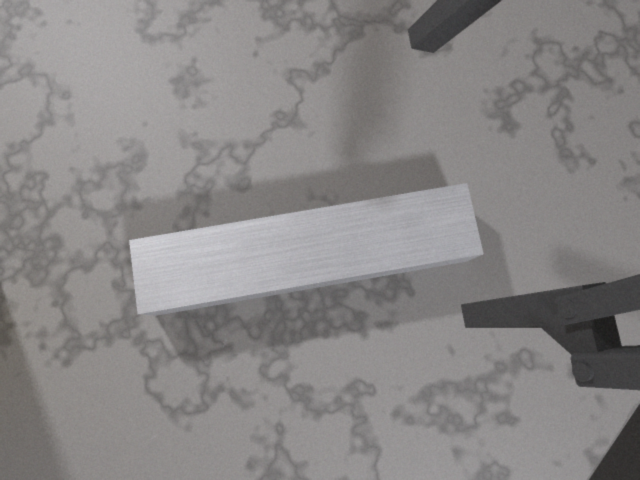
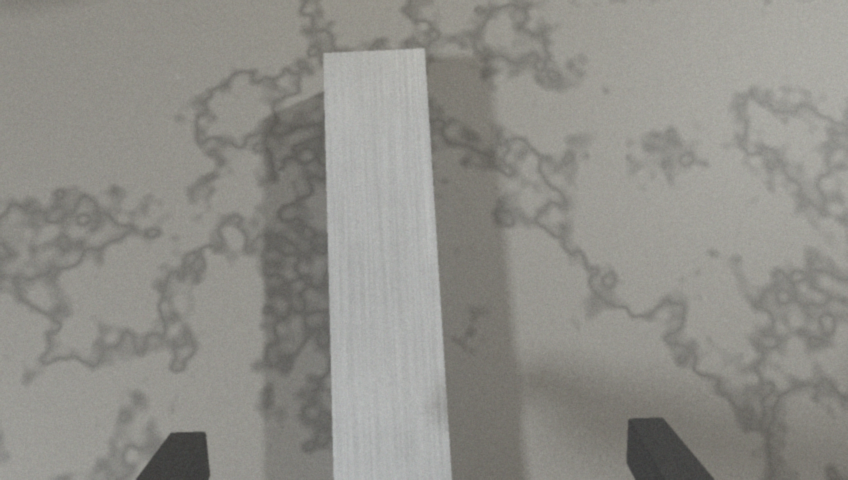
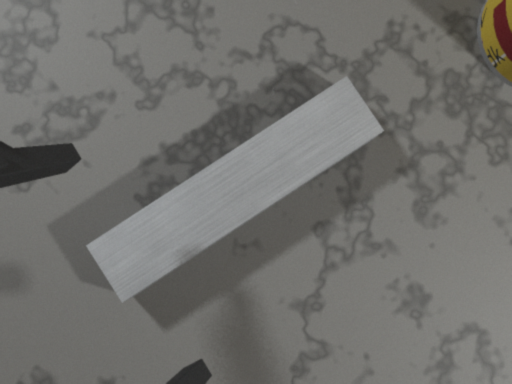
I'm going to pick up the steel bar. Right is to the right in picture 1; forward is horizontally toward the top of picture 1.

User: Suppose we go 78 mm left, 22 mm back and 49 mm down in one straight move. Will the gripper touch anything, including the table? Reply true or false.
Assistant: false
